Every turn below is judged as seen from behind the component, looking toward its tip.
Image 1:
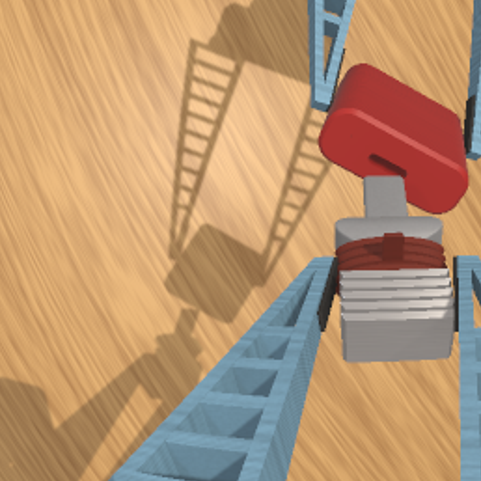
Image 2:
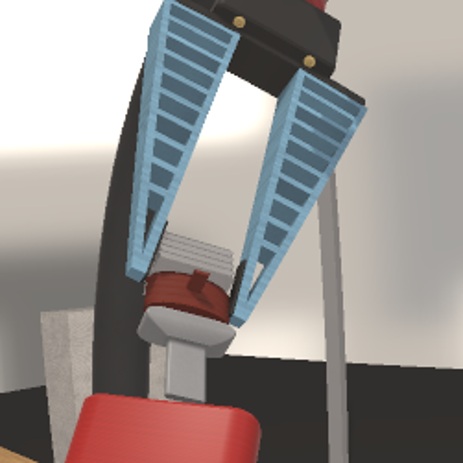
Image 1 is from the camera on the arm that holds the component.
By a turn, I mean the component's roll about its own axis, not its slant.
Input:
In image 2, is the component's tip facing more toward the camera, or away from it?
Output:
Toward
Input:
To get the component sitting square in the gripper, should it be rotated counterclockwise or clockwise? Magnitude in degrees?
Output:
Counterclockwise, 7°
